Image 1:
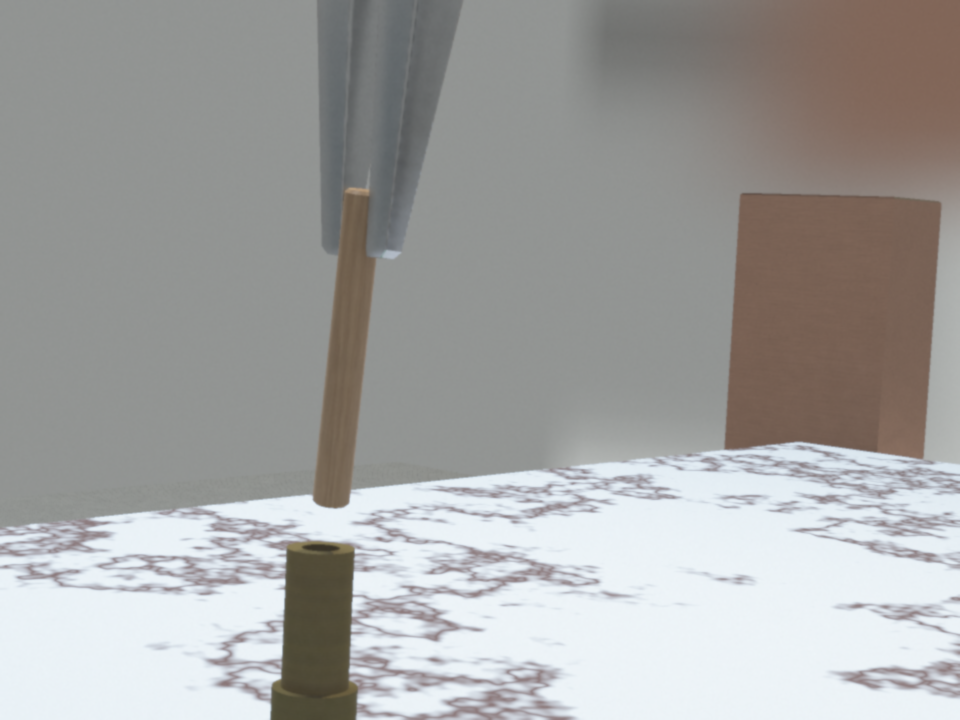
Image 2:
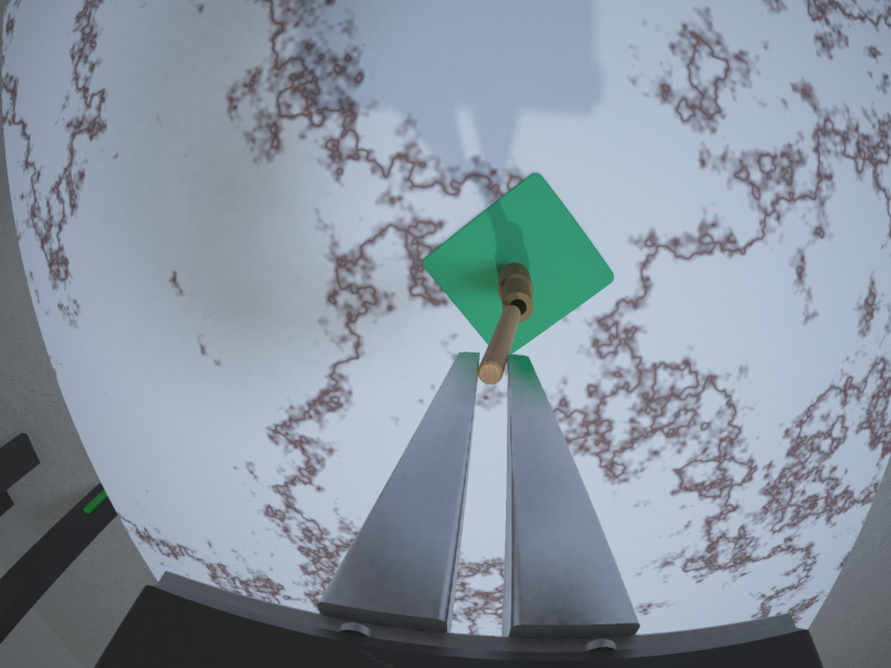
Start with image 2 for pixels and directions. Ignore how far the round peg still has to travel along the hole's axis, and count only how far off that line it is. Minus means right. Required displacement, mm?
-3.0 mm
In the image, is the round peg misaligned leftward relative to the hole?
Yes
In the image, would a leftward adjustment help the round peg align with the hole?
No
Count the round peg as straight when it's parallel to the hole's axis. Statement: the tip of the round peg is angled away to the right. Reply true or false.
true
